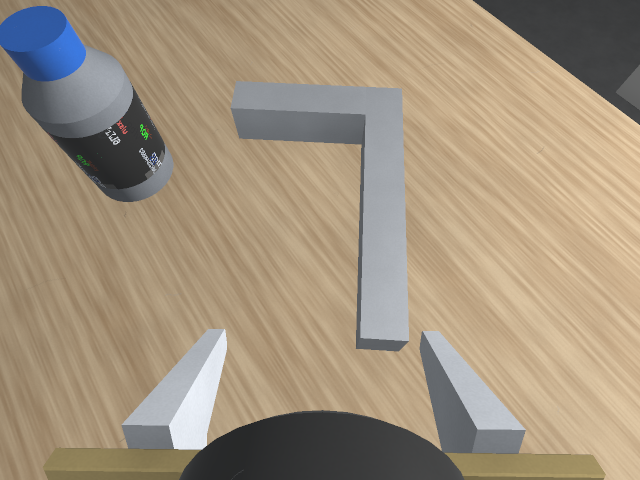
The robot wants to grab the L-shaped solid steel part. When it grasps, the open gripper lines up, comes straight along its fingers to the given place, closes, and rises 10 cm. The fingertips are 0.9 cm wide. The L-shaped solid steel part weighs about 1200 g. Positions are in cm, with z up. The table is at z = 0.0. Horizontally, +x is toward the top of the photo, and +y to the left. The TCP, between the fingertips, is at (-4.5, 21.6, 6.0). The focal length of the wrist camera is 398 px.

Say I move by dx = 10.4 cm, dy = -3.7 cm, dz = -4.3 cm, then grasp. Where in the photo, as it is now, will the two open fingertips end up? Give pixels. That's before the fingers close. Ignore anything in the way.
(323, 173) and (449, 174)

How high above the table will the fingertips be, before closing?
1.7 cm

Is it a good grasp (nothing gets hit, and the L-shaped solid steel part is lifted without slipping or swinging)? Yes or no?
Yes
